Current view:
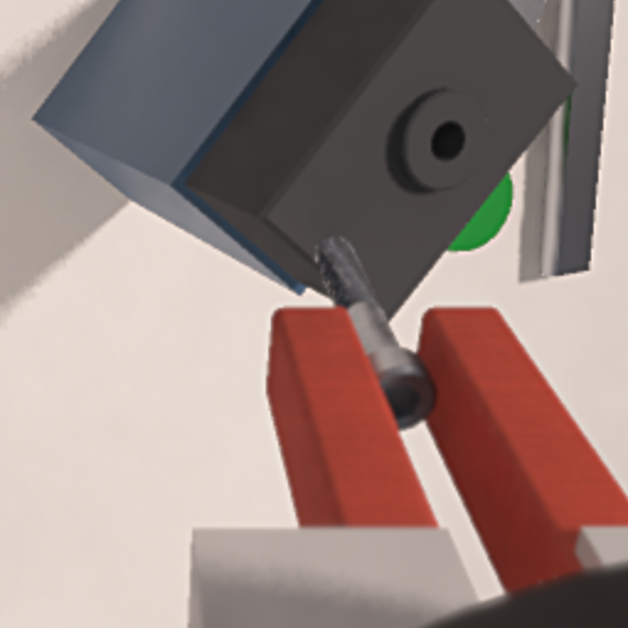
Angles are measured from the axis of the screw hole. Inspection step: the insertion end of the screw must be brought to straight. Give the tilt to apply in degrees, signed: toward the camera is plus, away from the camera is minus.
14.6°

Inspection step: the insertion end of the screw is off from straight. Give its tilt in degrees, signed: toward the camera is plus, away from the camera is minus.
-14.6°

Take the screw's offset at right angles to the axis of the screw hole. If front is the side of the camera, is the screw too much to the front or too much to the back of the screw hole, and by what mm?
Too much to the front, 12.2 mm.

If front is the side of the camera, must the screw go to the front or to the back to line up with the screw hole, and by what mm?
To the back, 12.2 mm.

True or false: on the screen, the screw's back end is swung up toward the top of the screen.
False

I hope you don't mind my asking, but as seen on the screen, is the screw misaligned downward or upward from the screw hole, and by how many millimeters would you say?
Downward, 18.1 mm

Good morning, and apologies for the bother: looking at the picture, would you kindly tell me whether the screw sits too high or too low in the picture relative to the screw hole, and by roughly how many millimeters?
Too low, by 18.1 mm

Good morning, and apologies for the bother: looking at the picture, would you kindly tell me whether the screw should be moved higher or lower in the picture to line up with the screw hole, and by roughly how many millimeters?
Higher, by 18.1 mm
